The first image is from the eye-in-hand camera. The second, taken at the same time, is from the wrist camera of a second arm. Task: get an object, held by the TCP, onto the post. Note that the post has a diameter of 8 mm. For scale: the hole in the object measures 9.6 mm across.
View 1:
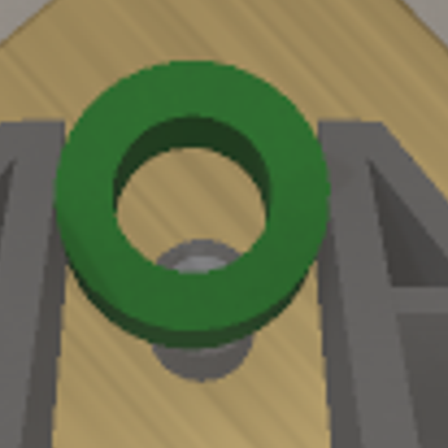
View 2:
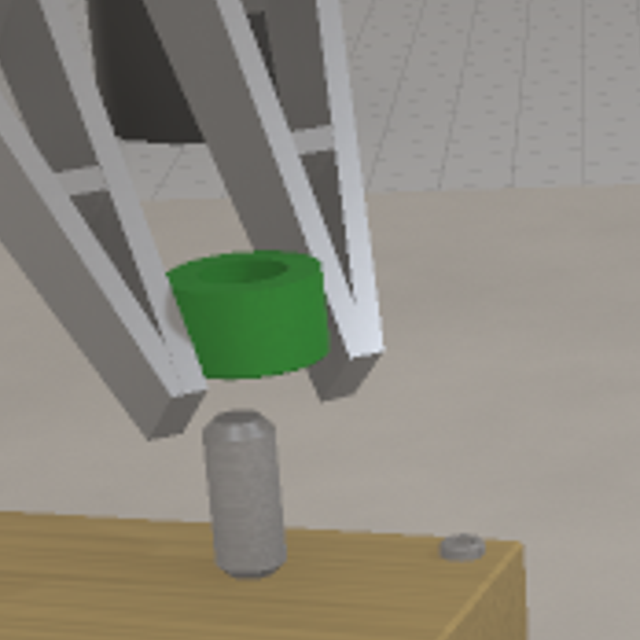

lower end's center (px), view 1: (190, 221)
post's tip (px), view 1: (202, 293)
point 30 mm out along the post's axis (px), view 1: (205, 206)
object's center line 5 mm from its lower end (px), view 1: (191, 206)
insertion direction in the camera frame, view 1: [0.00, 0.24, 0.97]
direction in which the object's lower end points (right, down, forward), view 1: [-0.01, 0.24, 0.97]
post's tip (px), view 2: (237, 417)
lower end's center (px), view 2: (251, 356)
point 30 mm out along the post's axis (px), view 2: (209, 135)
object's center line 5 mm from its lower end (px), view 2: (246, 310)
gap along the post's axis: 0.0073 m
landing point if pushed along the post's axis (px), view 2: (258, 423)
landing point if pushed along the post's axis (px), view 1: (190, 241)
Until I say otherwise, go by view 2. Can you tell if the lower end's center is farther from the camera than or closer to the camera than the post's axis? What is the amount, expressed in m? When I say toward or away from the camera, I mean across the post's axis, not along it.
0.0029 m closer
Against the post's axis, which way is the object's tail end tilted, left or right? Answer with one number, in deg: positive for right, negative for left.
-1
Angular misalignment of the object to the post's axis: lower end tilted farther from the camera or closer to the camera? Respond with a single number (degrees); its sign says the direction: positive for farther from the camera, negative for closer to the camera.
0
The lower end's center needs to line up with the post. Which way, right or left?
left
